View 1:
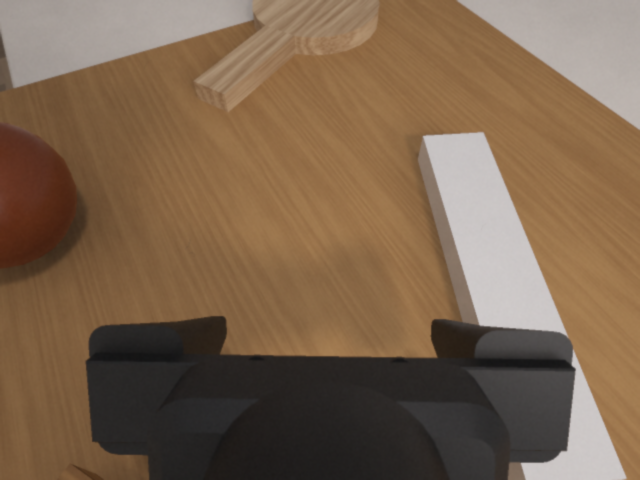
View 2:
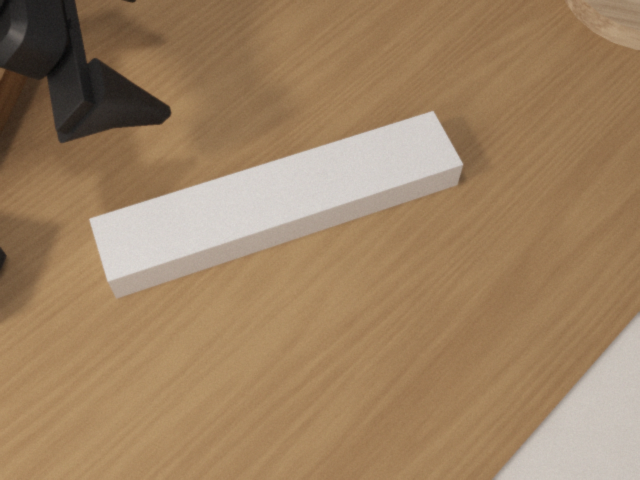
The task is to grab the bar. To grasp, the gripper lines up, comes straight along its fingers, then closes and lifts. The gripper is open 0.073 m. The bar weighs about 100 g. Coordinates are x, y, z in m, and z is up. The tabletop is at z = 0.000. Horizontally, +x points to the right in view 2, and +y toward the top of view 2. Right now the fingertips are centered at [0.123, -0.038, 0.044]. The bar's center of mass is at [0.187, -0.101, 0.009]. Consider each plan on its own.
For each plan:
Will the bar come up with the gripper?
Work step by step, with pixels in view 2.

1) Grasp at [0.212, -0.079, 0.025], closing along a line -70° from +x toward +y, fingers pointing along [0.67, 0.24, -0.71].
Open fingertips: [308, 87] and [361, 206]
Their height above the table: 0.025 m
Way in: clear.
Between the pads: nothing. They close 0.006 m to the side of it.
Answer: No

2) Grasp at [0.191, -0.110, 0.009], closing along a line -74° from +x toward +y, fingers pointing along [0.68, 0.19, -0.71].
Open fingertips: [271, 156] and [310, 283]
Their height above the table: 0.009 m
Way in: clear.
The fingers overlap it by 0.018 m from their tips.
Width at the pads: 0.035 m
Once gripped, the pads press on it about 5° from head-on.
Weight: about 100 g
Center of mass: [280, 201]
The pads can hold that.
Answer: Yes
